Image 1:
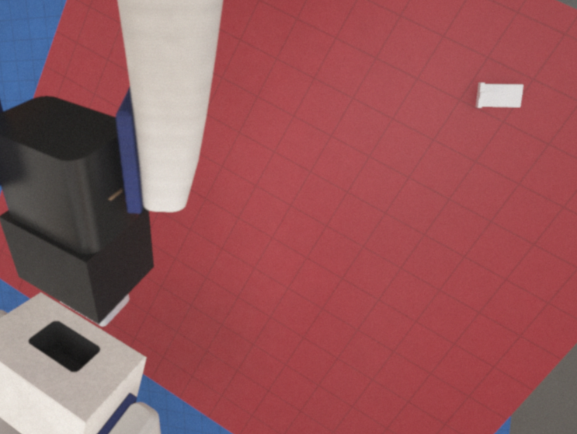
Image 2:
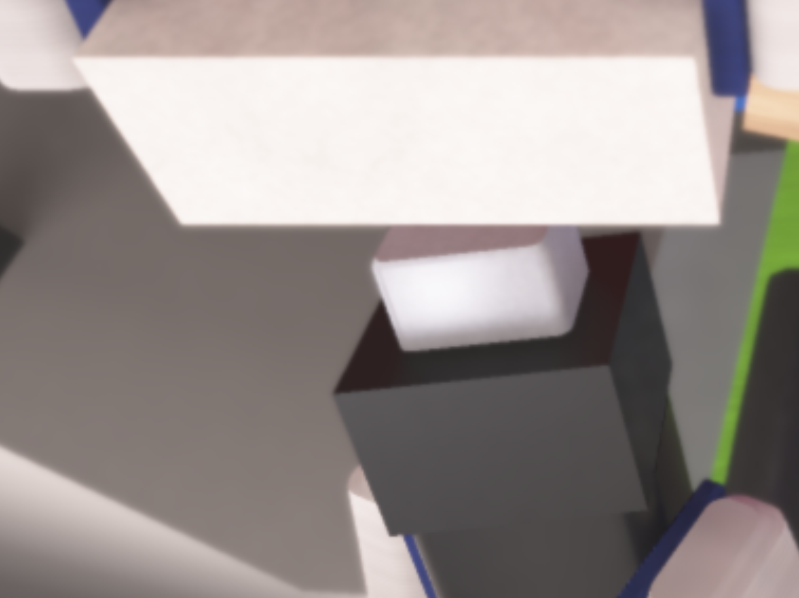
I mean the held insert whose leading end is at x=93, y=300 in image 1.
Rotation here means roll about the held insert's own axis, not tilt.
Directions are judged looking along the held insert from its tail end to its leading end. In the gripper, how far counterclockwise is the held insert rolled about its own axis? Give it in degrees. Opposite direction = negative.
-28.7
